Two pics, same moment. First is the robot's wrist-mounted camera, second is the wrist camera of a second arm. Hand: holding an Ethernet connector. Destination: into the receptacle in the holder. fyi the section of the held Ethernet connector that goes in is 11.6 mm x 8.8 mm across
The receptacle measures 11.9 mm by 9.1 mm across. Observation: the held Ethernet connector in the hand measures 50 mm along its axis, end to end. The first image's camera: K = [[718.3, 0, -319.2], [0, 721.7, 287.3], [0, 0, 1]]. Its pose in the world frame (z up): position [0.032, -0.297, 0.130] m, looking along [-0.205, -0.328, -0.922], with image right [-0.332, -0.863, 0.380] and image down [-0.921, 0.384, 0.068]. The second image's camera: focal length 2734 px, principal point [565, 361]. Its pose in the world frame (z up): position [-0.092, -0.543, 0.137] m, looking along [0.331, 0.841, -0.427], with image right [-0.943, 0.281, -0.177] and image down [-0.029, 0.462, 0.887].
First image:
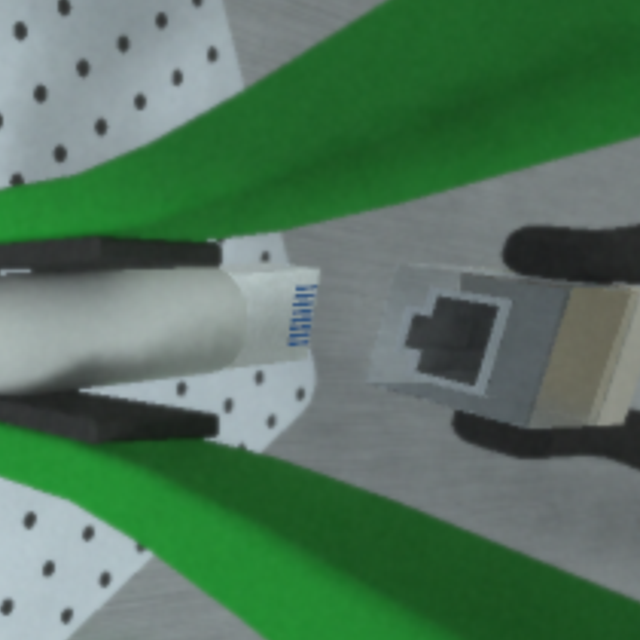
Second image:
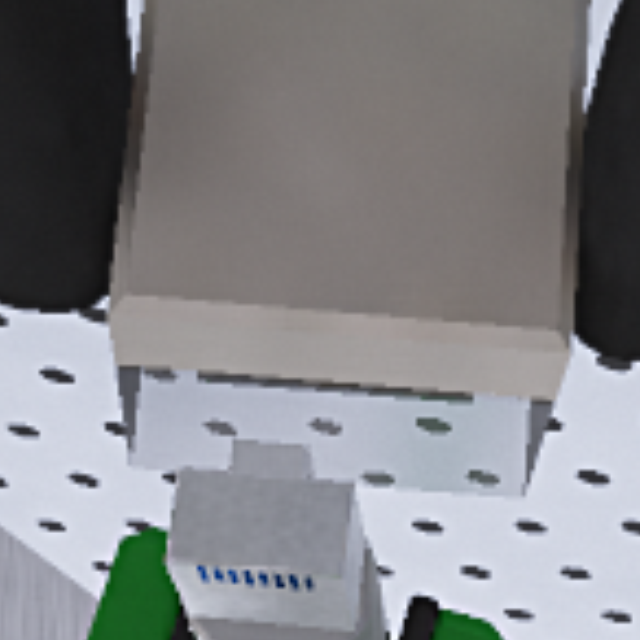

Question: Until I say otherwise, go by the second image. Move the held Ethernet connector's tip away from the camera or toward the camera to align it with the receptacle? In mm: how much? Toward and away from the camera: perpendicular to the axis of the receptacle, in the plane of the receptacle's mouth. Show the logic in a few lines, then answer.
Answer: The second image: tip at [259, 520], receptacle at [343, 309]
The first image: tip at [286, 309], receptacle at [456, 340]
Let g be the gap along the axis, d the offset away from the second image's camera, and s the offset to the right in the second image
s ≈ -4.3 mm
In the second image it looks 14.2 mm out along the axis: 0.34 g - 0.94 d - 0.04 s = 14.2
In the first image it looks 14.8 mm out along the axis: 0.44 g + 0.86 d + 0.27 s = 14.8
Solving: g = 38.3 mm, d = -1.1 mm
Answer: away, 1.1 mm
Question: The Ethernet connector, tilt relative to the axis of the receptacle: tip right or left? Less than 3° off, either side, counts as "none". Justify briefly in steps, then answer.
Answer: Tip at [259, 520]
30 mm back along its center line: [294, 628]
If it were straight, that would be at [259, 626]
The difference has a component of 34.3 px right
At about 13.35 px/mm, that's 34.3 / 13.35 = 2.6 mm
Its back end leans asin(2.6 / 30) = 5° that way, so its tip points left
Answer: left
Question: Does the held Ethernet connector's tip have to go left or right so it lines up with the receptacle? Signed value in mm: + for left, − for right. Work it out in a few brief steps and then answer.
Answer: Tip at [259, 520], receptacle at [343, 309]
Gap along the axis ≈ 38.5 mm
Pushed straight in, it lands at [259, 322]
Its miss has a component of 82.9 px left
Scale that way ≈ 19.38 px/mm
Offset = 82.9 / 19.38 = 4.3 mm
Answer: -4.3
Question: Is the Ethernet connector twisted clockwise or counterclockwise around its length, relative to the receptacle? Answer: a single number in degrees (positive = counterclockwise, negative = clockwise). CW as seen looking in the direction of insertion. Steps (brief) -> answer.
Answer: Across its tip, its midline runs from [171, 512] to [348, 529]
Matched to the receptacle, that would run from [170, 515] to [349, 525]
So it's rolled about 2° counterclockwise
Answer: +2
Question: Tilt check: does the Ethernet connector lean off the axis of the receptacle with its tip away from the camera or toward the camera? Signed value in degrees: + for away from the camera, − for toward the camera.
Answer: 0
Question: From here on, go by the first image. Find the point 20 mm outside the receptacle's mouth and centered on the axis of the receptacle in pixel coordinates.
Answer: [364, 339]
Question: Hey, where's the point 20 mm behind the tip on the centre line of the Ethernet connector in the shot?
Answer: [166, 320]
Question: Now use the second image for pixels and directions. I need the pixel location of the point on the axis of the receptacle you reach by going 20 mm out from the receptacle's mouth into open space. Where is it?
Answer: [333, 424]
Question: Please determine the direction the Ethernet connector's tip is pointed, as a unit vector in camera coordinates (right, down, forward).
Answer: [0.02, -0.33, -0.94]
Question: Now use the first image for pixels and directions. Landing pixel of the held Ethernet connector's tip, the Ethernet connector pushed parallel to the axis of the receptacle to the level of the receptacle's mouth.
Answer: [474, 314]
